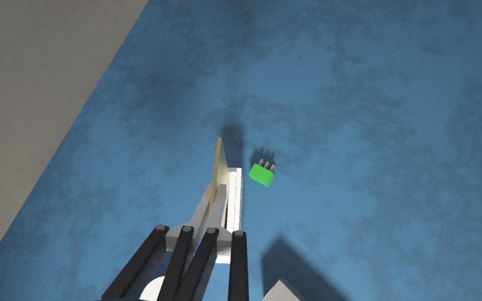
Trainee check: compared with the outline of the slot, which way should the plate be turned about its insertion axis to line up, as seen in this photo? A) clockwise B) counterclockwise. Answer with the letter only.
B
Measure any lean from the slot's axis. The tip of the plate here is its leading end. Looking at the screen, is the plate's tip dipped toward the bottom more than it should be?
Yes
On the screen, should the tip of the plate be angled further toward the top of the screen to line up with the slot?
Yes
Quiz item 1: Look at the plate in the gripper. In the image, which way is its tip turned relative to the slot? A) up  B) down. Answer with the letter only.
B
